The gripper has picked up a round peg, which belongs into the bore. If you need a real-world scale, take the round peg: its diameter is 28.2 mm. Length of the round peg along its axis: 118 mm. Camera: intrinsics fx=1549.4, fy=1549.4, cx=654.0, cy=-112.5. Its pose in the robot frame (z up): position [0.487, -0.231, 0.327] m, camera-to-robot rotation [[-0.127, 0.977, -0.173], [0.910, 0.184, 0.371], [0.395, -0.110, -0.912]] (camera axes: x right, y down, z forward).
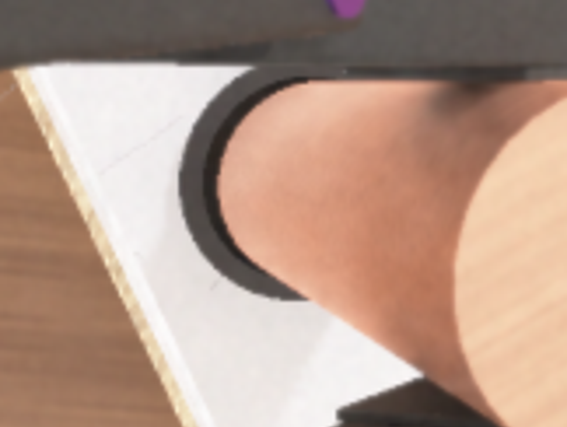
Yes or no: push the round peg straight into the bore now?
Yes. It's lined up and straight, so push it straight in.
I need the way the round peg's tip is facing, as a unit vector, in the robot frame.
[0.00, 0.00, -1.00]
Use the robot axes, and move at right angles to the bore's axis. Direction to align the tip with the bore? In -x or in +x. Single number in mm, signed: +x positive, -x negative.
0
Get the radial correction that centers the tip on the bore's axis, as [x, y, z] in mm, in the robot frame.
[0.0, -0.3, 0.0]
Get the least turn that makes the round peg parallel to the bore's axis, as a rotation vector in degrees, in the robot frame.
[0, 0, 0]
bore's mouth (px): (306, 177)
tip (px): (320, 181)
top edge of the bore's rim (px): (309, 76)
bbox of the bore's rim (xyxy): [202, 76, 405, 279]
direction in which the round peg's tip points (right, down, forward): [-0.39, 0.11, 0.91]
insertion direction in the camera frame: [-0.39, 0.11, 0.91]
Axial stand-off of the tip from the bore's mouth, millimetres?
Hard to tell when looking along the axis: about 0 to 12 mm. A side view would settle it.
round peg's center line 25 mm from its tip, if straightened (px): (359, 193)
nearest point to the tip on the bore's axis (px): (318, 181)
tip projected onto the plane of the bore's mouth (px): (308, 177)
